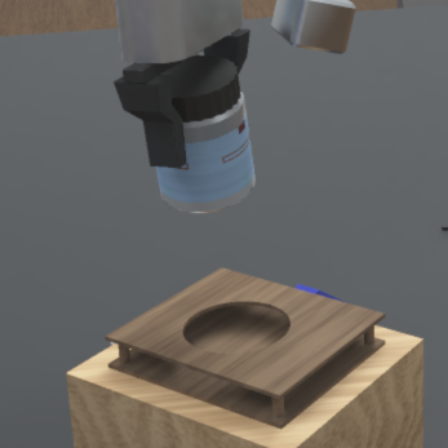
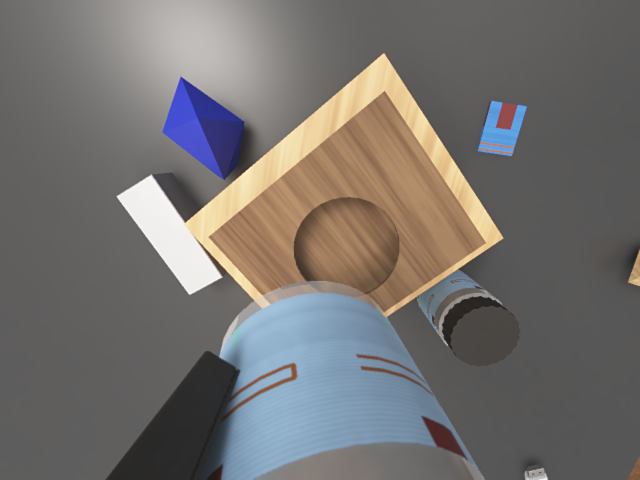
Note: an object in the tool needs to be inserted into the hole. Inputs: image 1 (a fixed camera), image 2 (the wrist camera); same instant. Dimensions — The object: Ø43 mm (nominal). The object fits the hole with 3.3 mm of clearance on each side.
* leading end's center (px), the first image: (208, 189)
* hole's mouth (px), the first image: (236, 326)
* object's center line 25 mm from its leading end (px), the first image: (201, 142)
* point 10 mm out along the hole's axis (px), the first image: (235, 306)
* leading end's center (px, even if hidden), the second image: (308, 349)
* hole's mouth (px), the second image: (346, 250)
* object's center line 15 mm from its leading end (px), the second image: (317, 402)
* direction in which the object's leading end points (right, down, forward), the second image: [-0.16, -0.36, 0.92]
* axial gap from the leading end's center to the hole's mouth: 63 mm
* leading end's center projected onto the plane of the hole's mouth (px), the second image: (313, 262)
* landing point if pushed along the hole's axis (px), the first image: (216, 313)
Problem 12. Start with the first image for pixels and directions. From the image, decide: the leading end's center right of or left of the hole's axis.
left
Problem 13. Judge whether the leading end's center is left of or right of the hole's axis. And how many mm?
9 mm left
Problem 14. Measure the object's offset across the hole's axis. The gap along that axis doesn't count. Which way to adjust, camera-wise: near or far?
Near.
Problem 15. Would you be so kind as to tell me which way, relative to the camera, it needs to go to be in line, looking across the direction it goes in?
Toward the camera
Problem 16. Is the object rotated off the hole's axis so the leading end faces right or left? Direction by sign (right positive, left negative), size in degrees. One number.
5
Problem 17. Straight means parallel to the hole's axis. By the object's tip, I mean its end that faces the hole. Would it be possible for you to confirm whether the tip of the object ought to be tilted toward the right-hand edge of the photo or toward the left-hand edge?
It ought to be tilted toward the left-hand edge.
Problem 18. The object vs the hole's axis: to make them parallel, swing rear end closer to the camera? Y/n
no
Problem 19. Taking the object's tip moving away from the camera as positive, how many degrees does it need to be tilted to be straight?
-10°
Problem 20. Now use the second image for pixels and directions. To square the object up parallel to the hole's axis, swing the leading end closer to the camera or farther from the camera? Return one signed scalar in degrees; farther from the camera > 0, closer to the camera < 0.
7
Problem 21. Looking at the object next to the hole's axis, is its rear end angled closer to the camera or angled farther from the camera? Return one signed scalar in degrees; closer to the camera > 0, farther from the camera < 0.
-7
